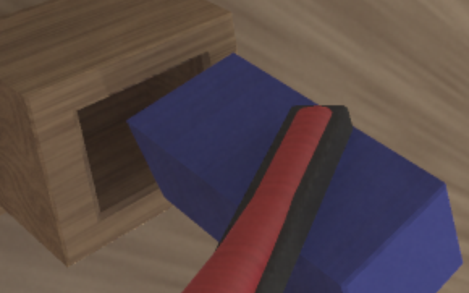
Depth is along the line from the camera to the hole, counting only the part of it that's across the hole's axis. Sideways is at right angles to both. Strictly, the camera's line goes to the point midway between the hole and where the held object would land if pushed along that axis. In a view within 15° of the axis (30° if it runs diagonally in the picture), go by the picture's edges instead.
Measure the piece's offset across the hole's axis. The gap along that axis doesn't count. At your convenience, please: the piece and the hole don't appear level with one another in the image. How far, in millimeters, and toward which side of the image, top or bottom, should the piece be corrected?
Toward the bottom, 5.0 mm

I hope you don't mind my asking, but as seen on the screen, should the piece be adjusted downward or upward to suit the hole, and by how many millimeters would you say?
Downward, 5.0 mm

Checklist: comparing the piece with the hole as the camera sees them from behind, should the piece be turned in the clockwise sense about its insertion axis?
Yes

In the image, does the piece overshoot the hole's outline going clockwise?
No.

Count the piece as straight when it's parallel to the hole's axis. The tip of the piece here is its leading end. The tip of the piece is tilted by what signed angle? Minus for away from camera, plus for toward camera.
+3.3°

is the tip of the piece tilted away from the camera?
no

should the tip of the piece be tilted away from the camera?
yes

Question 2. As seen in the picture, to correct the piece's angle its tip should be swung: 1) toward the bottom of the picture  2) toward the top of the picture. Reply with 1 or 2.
1

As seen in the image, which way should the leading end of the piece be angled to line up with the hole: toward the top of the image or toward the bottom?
bottom

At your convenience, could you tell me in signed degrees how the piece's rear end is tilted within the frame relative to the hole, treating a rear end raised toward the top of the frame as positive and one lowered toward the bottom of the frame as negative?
-2.2°

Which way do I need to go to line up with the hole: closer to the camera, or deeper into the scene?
Closer to the camera.
